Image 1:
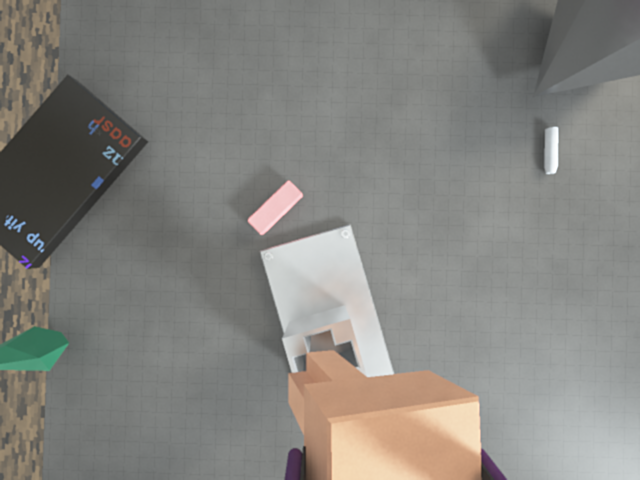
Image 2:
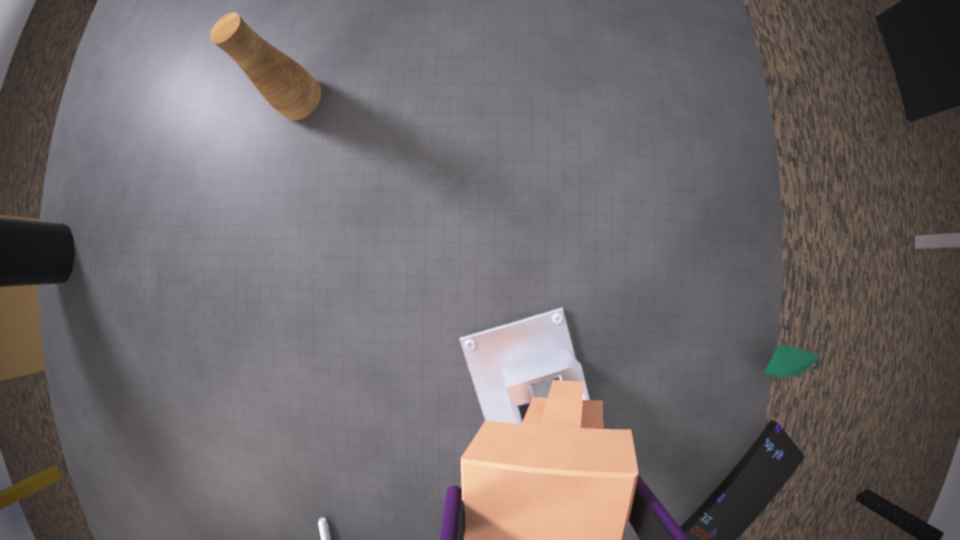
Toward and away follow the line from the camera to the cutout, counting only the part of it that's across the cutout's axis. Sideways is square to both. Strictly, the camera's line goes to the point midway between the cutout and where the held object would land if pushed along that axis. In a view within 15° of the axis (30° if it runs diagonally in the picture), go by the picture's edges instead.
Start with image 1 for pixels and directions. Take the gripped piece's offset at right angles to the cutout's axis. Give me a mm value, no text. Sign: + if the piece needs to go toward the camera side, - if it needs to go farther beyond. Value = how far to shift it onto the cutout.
5.1

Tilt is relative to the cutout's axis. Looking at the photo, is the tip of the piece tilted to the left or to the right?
To the left.

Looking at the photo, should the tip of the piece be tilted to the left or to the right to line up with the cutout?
To the right.

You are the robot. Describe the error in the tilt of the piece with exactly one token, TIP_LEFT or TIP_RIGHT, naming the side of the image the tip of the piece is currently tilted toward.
TIP_LEFT

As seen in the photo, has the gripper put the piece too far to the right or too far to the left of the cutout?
It has put it too far to the left.

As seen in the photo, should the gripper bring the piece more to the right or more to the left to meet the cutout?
It should bring it more to the right.

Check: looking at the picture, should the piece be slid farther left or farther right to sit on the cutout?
Farther right

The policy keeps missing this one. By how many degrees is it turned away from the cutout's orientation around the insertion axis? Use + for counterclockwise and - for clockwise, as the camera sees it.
-16°

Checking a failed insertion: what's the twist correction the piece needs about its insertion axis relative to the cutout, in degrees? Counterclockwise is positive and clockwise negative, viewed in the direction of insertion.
16°

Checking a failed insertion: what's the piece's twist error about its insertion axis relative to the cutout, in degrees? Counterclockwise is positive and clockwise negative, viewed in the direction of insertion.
-16°

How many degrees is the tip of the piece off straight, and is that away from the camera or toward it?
3°, away from the camera
